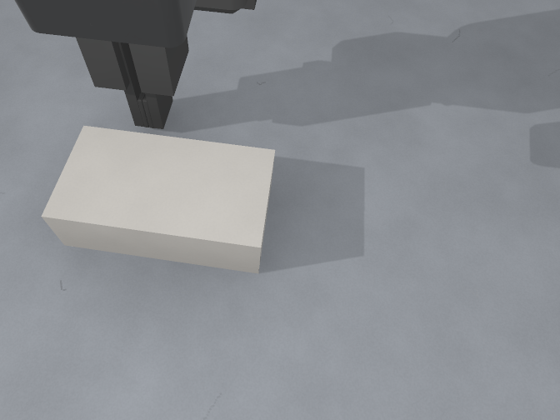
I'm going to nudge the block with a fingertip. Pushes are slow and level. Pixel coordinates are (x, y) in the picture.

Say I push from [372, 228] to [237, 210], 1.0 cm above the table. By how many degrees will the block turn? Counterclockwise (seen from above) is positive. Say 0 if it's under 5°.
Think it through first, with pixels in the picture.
In the picture, it goes mostly left.
The center of mass is at [169, 197]. Projected to the push's height, it's at [170, 202].
The push's line passes through the center of mass.
Pushing left, through the center of mass, slides it with almost no turn.
Answer: 0
